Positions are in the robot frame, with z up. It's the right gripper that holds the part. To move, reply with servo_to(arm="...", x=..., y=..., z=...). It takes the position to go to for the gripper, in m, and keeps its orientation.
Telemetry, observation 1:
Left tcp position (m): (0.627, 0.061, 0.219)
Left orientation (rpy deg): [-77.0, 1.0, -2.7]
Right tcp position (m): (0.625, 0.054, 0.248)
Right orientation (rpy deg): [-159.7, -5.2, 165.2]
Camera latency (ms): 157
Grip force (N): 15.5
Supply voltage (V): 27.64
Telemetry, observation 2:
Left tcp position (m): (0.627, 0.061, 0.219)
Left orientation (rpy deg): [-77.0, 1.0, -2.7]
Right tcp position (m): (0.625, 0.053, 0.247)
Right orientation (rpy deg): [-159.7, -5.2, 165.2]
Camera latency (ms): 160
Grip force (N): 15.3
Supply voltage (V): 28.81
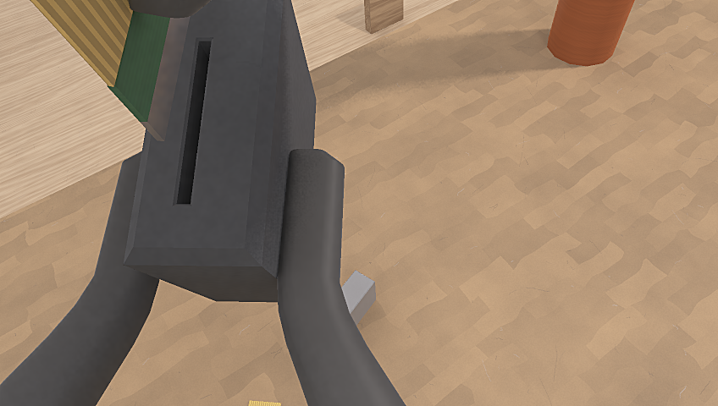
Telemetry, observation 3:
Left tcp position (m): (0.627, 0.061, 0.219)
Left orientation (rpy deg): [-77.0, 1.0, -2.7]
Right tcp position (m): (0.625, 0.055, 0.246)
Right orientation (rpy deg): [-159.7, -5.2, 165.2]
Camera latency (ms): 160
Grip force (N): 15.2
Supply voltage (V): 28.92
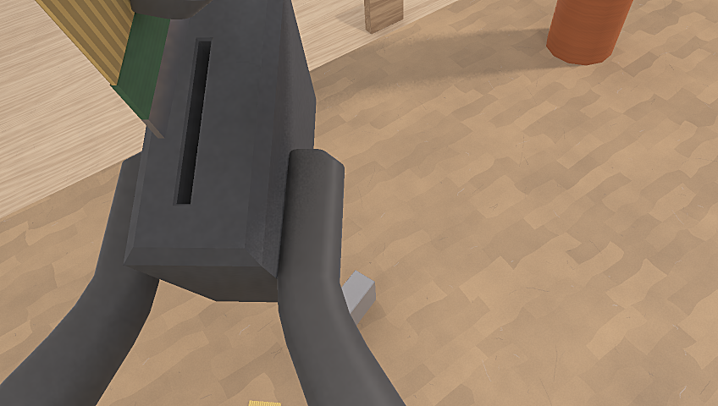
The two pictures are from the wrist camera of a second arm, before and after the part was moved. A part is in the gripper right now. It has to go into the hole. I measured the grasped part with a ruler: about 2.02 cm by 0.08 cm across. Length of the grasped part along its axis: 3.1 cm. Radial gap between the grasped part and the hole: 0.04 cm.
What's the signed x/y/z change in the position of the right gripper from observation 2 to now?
(0.000, 0.002, -0.001)
